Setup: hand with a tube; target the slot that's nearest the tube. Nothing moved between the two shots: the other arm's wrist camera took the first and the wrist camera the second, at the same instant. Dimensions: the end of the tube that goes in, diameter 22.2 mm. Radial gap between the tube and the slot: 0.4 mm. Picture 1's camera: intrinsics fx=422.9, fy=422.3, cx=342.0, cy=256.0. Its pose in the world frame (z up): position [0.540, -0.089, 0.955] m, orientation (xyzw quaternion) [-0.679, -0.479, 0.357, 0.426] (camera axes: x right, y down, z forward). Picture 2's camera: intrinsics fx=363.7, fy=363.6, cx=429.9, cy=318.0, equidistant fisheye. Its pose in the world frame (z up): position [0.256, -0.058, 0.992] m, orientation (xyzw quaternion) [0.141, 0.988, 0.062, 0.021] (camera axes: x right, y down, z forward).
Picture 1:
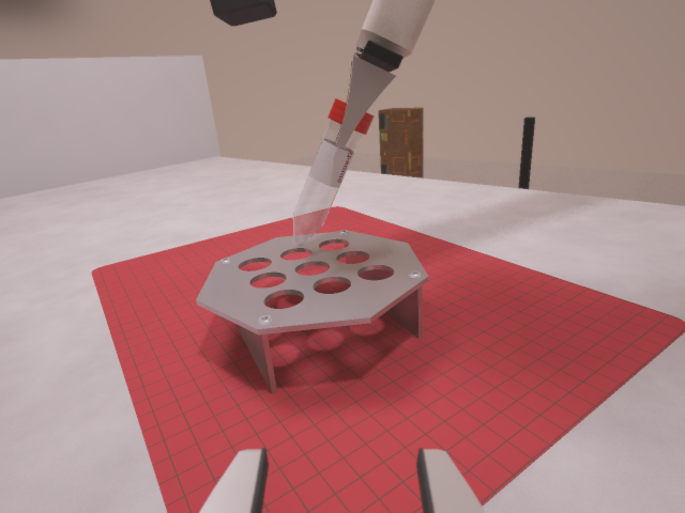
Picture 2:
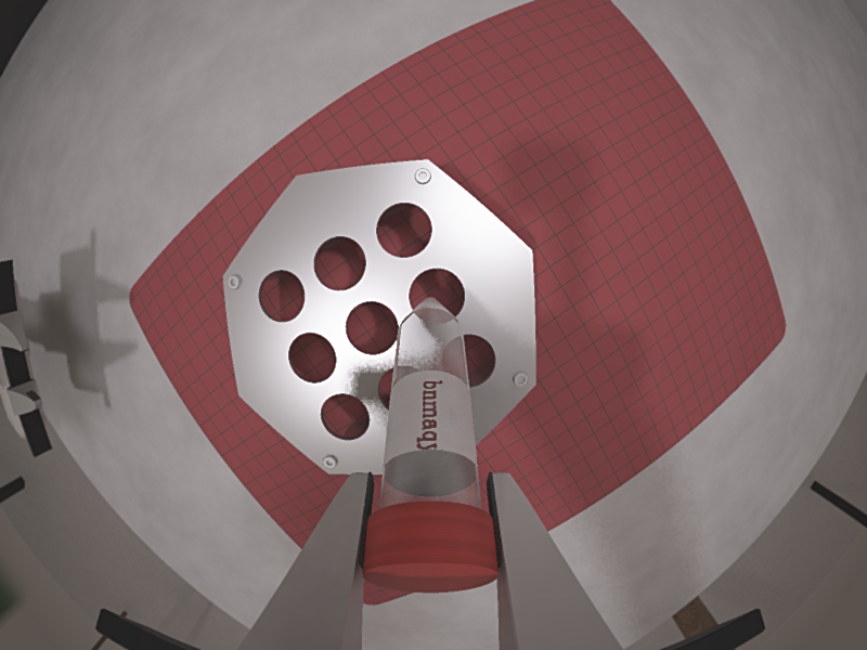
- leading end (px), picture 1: [297, 244]
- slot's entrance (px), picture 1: [296, 253]
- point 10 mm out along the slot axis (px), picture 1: [294, 240]
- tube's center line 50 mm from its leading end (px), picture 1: [324, 179]
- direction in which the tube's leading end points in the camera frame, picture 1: [-0.40, 0.86, 0.33]
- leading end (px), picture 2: [430, 303]
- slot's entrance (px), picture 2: [436, 296]
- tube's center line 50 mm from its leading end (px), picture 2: [430, 401]
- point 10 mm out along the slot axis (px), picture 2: [436, 298]
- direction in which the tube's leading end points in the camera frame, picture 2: [0.00, -0.58, 0.82]
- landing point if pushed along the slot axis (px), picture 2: [430, 301]
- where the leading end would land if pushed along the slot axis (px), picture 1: [298, 255]
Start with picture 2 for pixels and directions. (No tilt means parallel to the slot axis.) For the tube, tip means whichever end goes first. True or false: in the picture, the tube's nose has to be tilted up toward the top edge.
False
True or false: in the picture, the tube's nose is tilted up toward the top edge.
True
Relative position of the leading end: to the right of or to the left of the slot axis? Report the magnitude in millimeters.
left, 2 mm
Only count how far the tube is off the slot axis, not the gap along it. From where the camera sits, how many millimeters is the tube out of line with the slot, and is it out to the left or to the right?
2 mm, to the left
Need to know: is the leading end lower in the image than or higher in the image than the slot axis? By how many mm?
lower, 2 mm
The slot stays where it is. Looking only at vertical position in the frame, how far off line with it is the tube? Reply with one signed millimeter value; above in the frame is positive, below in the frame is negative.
-2 mm
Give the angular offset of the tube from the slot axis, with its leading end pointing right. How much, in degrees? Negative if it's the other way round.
-1
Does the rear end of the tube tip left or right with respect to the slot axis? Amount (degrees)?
right, 1 degree
